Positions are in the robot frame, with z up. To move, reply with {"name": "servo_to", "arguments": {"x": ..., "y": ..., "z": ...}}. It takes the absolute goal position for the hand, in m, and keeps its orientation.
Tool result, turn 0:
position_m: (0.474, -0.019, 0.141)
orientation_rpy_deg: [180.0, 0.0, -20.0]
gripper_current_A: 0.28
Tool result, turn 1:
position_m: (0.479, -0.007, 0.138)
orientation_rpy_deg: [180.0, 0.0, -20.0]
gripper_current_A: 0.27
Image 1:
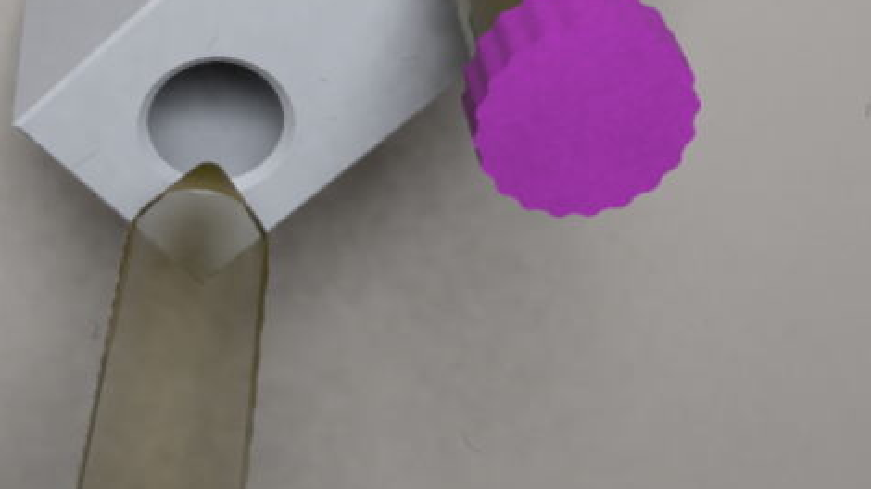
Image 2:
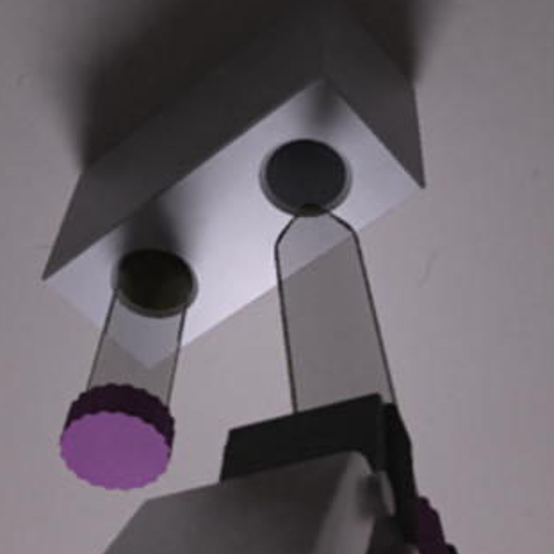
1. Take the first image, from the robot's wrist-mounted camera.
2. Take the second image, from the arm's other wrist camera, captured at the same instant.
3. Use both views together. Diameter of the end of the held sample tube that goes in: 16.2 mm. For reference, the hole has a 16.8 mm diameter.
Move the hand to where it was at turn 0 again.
{"name": "servo_to", "arguments": {"x": 0.474, "y": -0.019, "z": 0.141}}

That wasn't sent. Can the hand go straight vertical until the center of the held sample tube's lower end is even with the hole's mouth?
{"name": "servo_to", "arguments": {"x": 0.479, "y": -0.007, "z": 0.126}}

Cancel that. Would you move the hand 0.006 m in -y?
{"name": "servo_to", "arguments": {"x": 0.479, "y": -0.013, "z": 0.138}}
